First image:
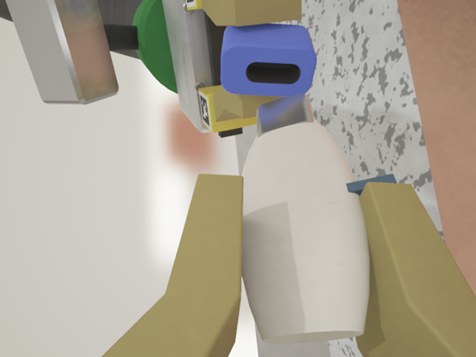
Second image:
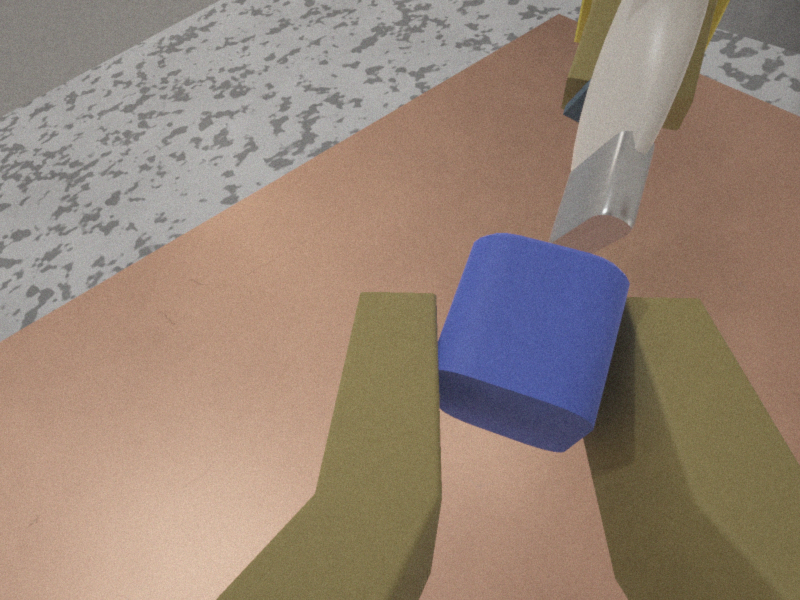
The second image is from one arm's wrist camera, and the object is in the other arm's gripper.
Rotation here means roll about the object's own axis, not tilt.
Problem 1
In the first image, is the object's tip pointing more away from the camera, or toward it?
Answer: away
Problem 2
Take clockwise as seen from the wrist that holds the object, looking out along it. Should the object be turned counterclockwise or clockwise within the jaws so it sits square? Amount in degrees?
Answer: clockwise, 24°
